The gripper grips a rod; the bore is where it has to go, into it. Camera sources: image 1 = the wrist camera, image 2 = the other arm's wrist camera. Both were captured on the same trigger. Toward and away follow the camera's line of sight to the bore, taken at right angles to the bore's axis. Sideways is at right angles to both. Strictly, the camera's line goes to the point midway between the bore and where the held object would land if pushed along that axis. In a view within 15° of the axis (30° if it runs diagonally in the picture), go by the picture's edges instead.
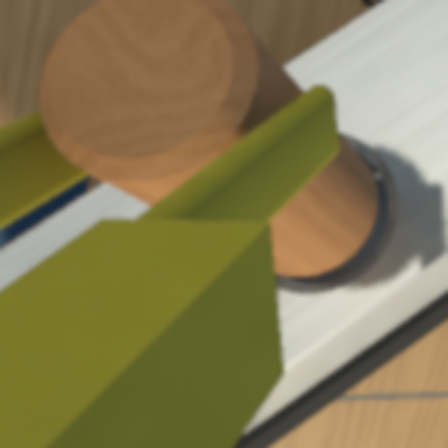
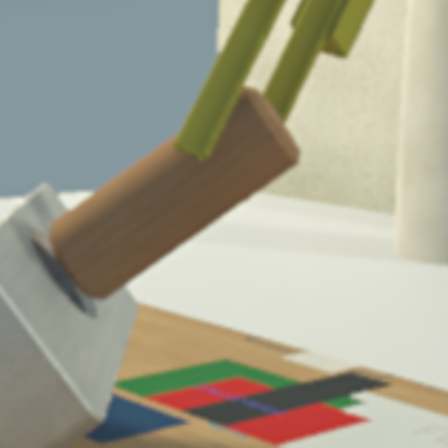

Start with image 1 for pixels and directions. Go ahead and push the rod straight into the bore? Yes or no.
No. Tilt the rod's back end 4° down in the image, pivoting on its tip. Then guide it straight in.
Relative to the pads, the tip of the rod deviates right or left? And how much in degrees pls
left, 2°
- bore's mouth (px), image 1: (315, 210)
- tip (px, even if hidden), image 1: (309, 208)
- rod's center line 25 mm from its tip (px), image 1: (258, 167)
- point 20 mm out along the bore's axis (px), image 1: (271, 188)
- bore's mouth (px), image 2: (63, 272)
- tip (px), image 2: (72, 265)
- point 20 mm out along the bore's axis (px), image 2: (127, 223)
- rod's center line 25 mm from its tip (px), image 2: (153, 207)
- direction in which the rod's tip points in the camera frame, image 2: [-0.82, 0.57, 0.03]
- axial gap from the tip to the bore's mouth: 3 mm
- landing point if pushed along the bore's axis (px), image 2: (63, 272)
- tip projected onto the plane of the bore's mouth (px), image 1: (314, 211)
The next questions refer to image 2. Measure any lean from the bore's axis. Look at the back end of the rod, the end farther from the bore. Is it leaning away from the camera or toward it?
Toward it
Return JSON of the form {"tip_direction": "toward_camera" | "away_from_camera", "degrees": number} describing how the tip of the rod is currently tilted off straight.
{"tip_direction": "away_from_camera", "degrees": 4}
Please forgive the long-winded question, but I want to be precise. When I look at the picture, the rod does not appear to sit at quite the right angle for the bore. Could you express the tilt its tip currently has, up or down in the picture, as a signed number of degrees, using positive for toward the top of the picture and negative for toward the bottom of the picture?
+2°
